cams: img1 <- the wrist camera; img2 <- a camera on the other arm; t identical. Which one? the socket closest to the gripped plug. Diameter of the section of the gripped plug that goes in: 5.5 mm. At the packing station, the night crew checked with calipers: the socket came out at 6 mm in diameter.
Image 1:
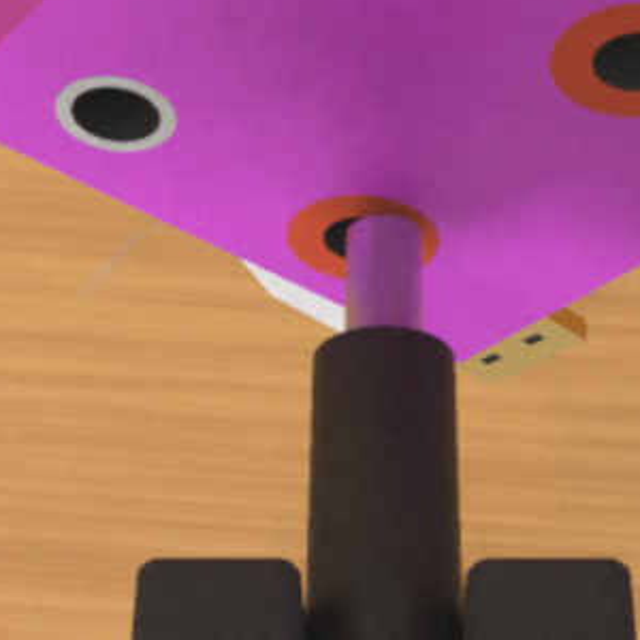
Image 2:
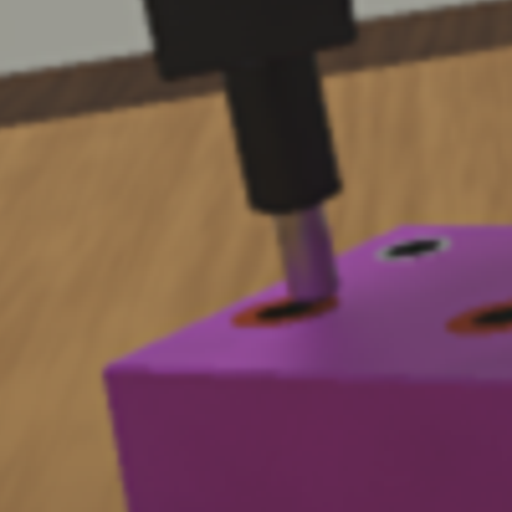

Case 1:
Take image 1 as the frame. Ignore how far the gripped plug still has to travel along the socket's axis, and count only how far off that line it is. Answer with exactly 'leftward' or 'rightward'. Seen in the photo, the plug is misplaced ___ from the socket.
rightward
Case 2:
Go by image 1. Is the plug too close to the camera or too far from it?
Too close
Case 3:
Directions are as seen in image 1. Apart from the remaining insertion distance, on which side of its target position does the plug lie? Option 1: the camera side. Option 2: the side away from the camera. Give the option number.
1
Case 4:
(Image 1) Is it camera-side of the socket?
Yes.
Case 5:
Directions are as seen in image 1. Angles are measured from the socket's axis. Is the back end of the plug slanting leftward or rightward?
It slants rightward.
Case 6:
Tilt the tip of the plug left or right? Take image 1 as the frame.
Right
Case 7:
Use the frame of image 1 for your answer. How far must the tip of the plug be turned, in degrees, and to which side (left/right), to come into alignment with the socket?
3 degrees, right
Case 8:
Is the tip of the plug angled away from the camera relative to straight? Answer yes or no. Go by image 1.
no
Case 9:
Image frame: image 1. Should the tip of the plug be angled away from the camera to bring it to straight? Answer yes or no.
yes
